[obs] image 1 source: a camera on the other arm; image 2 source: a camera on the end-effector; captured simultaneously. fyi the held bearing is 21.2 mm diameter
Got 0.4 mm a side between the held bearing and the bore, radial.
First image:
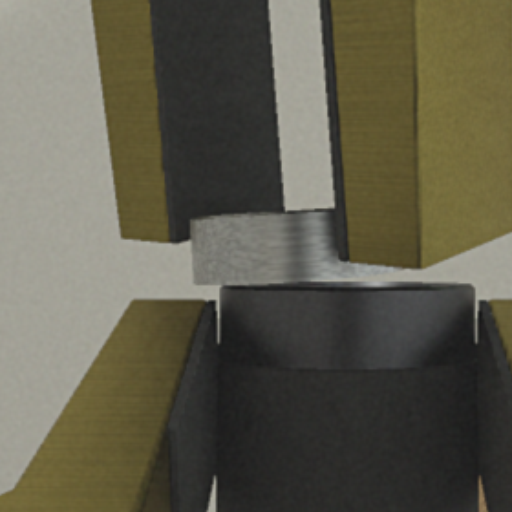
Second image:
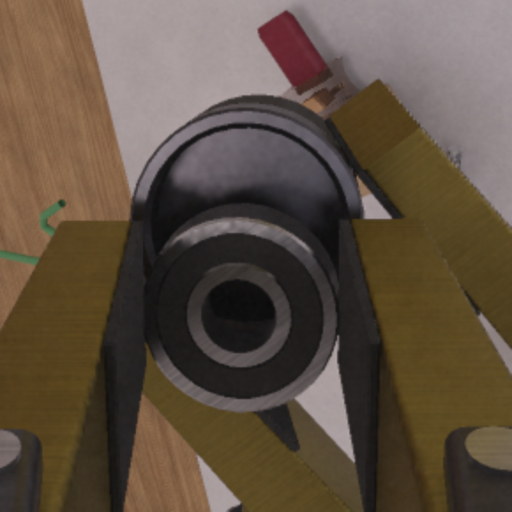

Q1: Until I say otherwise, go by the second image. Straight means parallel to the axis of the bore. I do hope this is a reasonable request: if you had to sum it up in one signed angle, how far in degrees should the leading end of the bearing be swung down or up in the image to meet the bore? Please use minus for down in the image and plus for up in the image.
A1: -4°
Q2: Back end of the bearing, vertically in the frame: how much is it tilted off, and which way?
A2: 4°, down
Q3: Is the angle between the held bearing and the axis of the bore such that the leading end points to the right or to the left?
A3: right
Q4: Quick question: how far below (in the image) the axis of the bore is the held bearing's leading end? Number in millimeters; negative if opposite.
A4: 8
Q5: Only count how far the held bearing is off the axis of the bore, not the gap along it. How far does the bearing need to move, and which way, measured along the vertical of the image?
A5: 8 mm toward the top
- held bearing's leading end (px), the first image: (299, 275)
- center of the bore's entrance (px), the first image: (347, 283)
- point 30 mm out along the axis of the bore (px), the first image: (347, 6)
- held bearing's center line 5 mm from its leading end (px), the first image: (296, 225)
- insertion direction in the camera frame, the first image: [0.00, 0.99, -0.16]
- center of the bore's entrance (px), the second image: (245, 226)
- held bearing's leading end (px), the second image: (244, 296)
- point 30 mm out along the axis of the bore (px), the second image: (219, 294)
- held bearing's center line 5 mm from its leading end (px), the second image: (240, 311)
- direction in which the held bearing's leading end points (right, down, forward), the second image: [0.12, -0.08, 0.99]
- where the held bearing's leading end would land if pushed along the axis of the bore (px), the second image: (245, 294)
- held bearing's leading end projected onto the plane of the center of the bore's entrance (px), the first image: (299, 285)
